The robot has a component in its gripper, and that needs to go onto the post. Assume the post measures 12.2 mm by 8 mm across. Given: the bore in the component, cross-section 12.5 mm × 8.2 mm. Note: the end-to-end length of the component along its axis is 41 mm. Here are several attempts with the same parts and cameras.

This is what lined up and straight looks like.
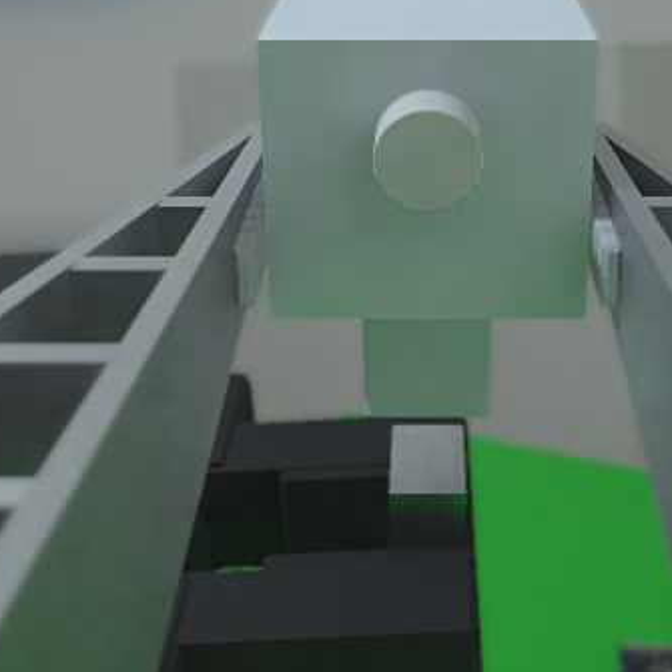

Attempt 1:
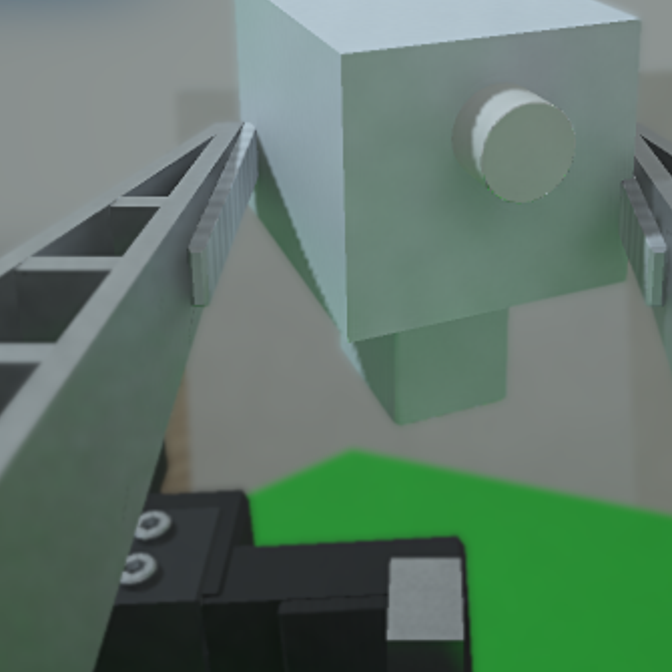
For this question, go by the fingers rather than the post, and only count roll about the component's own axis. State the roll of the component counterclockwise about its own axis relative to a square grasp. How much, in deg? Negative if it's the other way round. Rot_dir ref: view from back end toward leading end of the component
24

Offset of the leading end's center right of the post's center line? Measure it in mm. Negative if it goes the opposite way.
-0.4

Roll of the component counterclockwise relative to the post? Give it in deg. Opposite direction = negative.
24

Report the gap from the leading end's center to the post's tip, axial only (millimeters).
25.4 mm

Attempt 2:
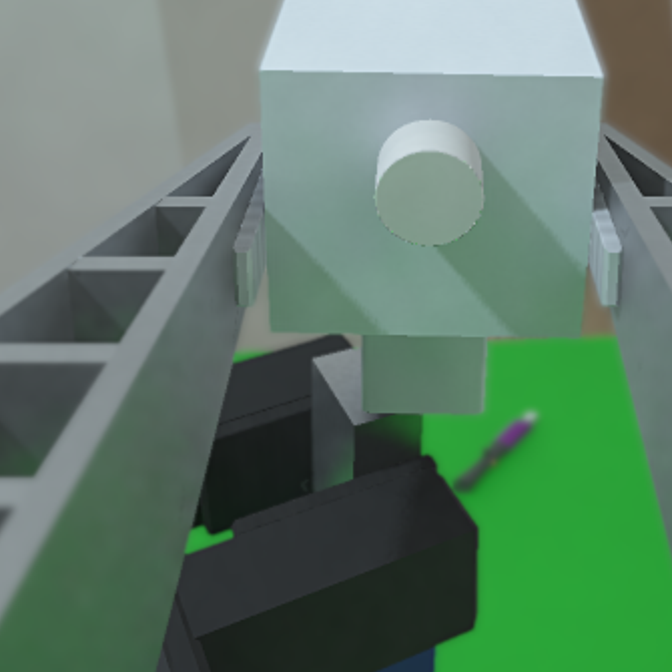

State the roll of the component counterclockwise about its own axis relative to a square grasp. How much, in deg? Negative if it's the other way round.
0

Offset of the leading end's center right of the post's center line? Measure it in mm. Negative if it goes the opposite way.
6.0

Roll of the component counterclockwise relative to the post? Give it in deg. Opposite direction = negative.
-26

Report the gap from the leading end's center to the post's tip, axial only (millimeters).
2.1 mm

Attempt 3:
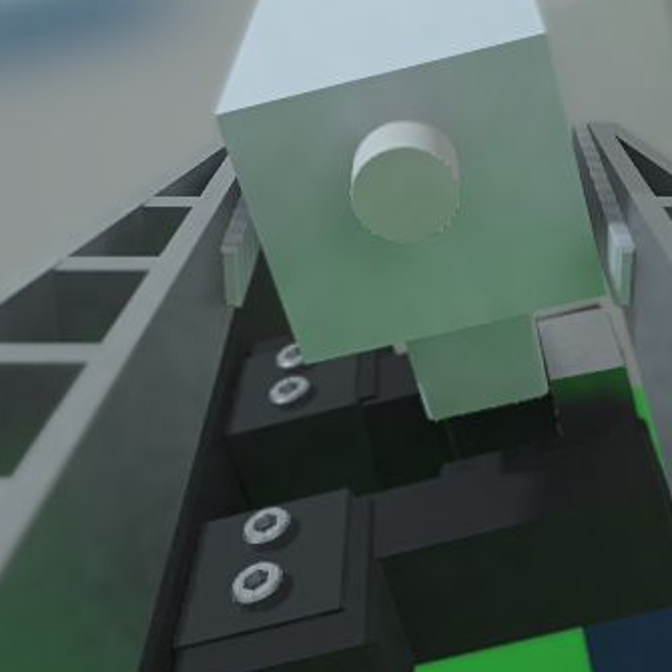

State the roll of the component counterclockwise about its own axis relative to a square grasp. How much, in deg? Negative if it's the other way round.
1

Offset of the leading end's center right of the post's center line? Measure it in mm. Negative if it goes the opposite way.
-10.5

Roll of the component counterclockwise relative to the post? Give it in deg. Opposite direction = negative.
-1

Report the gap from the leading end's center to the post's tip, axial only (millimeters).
1.0 mm
